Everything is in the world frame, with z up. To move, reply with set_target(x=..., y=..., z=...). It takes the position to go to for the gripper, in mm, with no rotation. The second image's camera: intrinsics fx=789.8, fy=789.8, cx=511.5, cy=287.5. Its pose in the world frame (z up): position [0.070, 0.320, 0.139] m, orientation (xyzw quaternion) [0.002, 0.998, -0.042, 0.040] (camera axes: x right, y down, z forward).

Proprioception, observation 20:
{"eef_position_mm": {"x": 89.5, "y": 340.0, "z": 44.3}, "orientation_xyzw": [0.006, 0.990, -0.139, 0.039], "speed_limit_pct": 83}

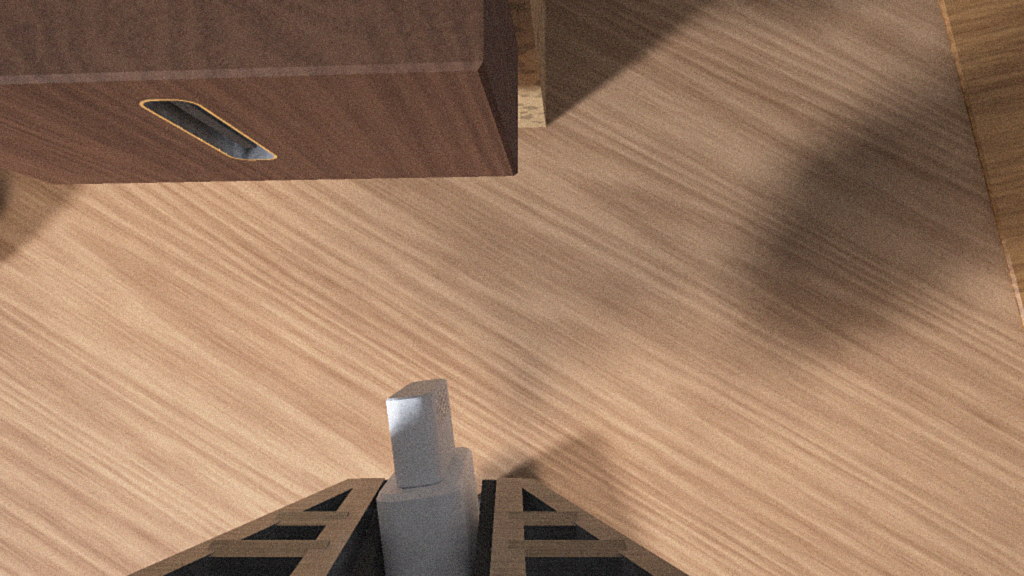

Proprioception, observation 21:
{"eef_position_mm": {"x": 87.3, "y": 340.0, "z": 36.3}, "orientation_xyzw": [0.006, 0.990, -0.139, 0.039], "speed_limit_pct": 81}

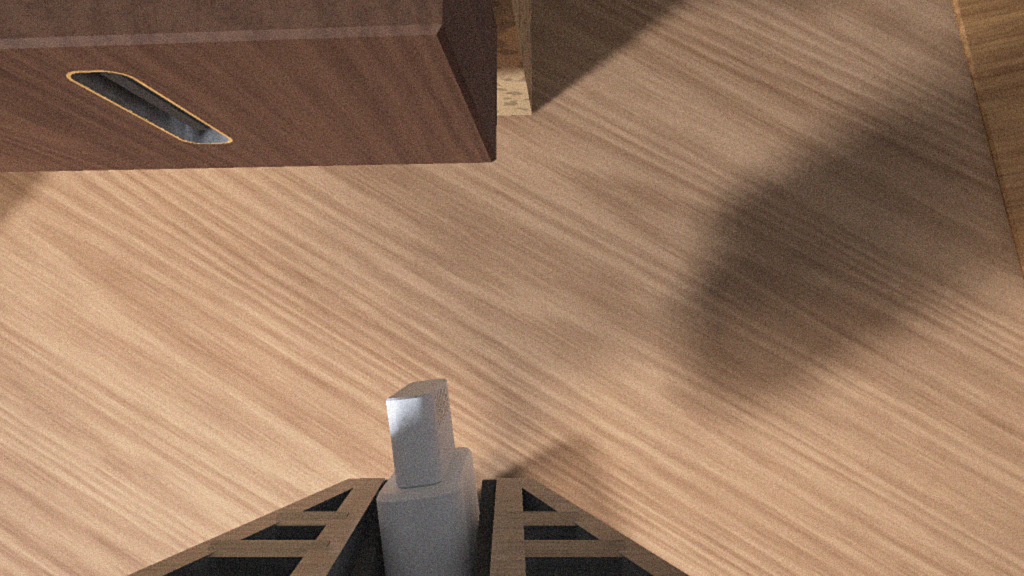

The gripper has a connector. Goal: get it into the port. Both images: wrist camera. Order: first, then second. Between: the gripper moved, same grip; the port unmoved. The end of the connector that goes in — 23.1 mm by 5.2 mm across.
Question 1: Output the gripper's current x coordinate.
87.3 mm
